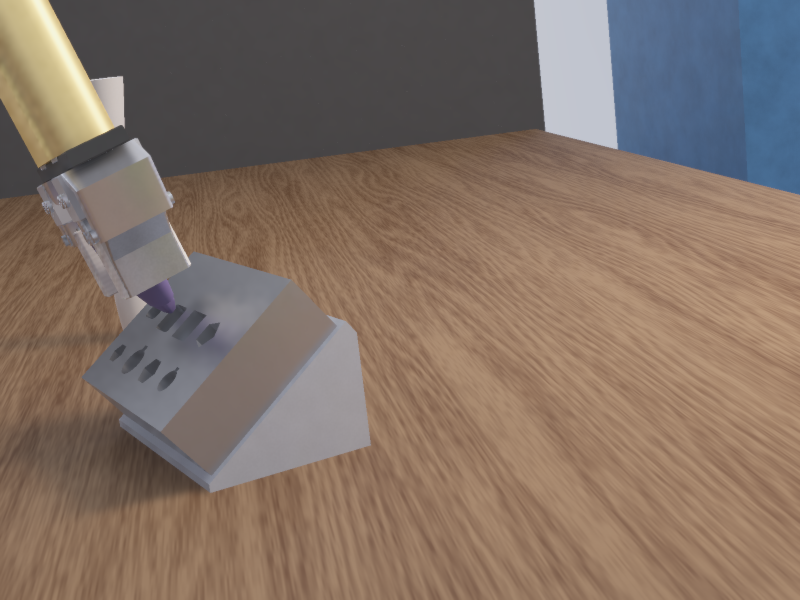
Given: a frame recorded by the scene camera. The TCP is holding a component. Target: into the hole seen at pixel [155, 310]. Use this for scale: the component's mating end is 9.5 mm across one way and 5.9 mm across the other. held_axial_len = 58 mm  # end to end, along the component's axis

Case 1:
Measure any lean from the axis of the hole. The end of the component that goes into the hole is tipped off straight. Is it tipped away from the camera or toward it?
away
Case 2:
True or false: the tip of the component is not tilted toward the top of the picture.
True
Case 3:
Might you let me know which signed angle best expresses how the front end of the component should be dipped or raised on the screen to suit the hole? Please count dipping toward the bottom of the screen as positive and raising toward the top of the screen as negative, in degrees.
-6.6°
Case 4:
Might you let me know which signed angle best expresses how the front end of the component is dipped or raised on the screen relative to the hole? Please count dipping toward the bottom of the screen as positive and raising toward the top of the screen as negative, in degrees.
+6.6°
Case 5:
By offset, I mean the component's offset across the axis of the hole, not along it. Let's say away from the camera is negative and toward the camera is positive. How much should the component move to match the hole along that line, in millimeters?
-14.1 mm
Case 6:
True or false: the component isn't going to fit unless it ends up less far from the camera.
False
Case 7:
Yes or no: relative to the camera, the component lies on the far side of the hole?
No
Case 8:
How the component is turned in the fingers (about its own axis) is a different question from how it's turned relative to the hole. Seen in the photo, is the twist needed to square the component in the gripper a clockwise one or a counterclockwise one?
It's a clockwise twist.
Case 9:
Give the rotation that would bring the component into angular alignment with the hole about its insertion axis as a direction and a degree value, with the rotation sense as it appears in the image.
clockwise 14.4 deg
